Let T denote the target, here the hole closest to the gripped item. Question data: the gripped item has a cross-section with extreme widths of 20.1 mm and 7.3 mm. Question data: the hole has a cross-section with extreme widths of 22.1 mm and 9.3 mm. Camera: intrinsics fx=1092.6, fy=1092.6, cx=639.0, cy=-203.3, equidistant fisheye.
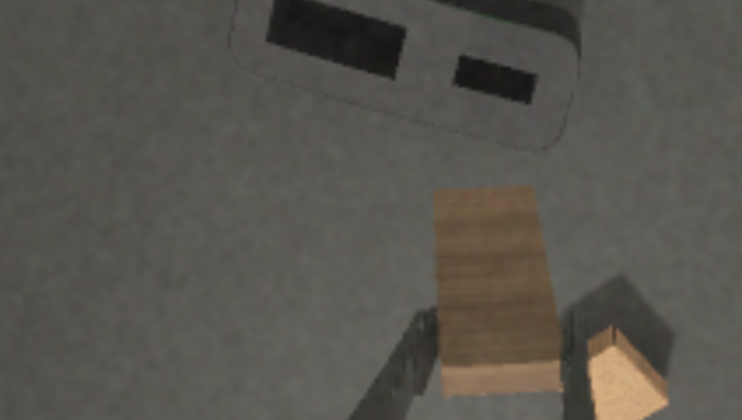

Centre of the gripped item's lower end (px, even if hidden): (484, 201)
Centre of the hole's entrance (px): (495, 79)
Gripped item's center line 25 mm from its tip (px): (491, 273)
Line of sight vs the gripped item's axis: 33°
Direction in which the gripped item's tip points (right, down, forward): [-0.18, -0.20, 0.96]
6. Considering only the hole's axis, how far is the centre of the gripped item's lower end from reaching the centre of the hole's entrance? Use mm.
Can't tell exactly from this far: roughly 55 to 86 mm. A closer look would settle it.
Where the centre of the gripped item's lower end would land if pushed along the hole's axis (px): (504, 79)
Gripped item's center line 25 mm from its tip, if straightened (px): (474, 258)
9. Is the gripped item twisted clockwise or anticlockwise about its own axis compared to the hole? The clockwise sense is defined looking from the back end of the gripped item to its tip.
Anticlockwise
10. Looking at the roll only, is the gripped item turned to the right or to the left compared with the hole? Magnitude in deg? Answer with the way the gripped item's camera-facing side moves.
Left, 16°
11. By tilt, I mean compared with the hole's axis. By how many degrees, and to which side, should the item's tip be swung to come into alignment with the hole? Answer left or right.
8 degrees, right
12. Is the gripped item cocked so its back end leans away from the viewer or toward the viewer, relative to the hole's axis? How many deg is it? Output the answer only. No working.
Away, 6°
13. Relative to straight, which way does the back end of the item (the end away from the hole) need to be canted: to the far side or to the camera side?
Camera side
